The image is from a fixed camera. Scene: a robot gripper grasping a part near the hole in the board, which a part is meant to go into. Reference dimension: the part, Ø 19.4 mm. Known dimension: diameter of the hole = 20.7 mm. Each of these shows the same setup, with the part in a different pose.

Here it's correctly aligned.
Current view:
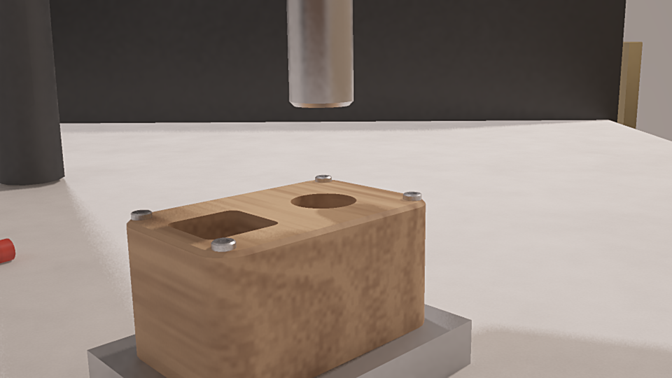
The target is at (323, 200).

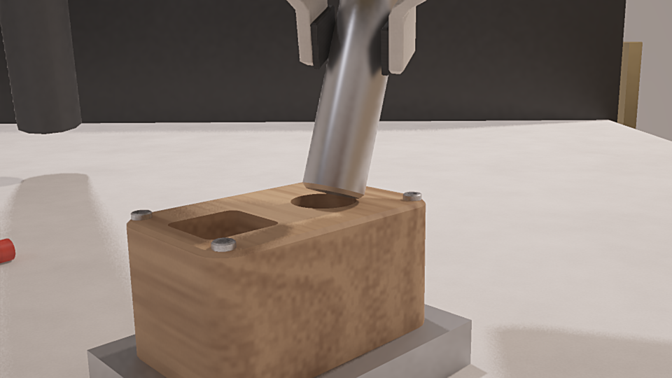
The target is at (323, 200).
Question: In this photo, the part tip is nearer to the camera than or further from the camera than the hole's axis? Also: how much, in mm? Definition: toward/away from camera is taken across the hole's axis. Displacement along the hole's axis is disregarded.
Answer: nearer, 3.1 mm
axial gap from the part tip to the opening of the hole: 3.0 mm

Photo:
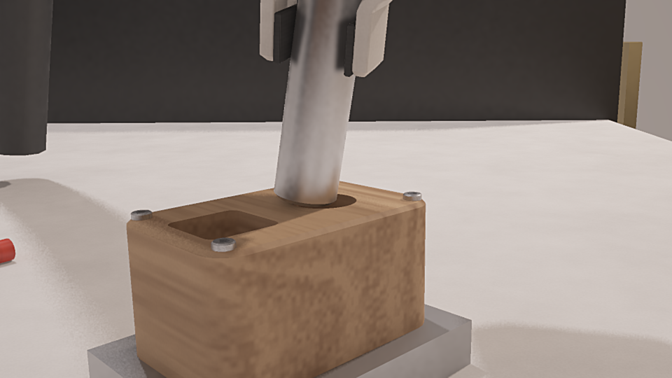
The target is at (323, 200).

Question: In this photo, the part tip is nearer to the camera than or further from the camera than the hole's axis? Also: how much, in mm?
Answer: nearer, 3.0 mm
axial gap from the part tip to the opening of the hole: 1.5 mm

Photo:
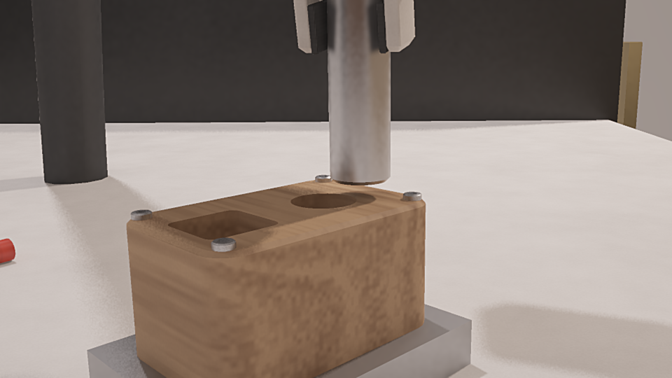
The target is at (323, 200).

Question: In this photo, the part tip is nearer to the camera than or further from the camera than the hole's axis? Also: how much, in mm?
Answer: further, 6.7 mm
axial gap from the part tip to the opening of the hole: 5.0 mm

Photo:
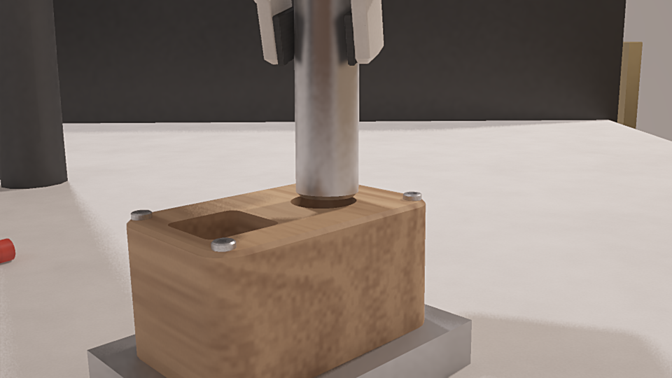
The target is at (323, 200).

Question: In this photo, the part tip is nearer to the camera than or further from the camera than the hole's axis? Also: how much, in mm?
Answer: nearer, 1.8 mm
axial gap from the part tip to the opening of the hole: 2.1 mm

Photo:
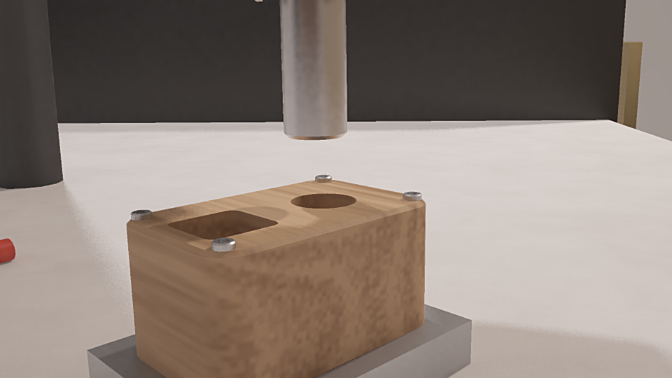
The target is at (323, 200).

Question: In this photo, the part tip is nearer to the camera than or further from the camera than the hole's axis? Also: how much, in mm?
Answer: further, 0.7 mm
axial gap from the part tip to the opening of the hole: 20.1 mm

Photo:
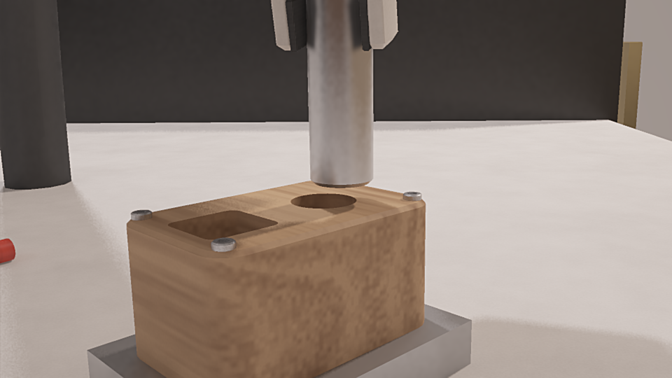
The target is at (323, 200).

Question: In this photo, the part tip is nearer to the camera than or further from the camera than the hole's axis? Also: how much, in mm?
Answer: nearer, 2.1 mm
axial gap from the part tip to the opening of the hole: 6.1 mm

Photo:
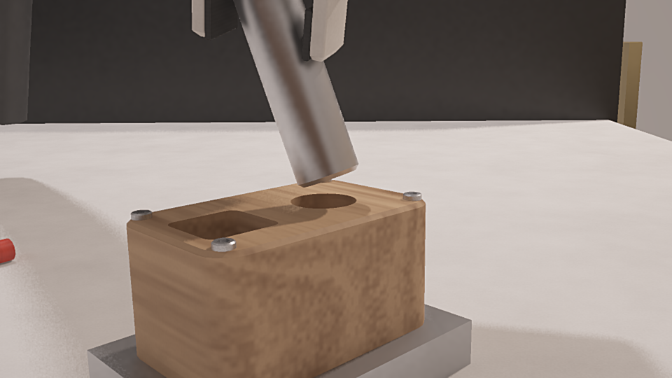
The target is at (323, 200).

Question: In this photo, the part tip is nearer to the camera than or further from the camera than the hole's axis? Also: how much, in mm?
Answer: nearer, 6.6 mm
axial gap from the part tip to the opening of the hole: 8.3 mm
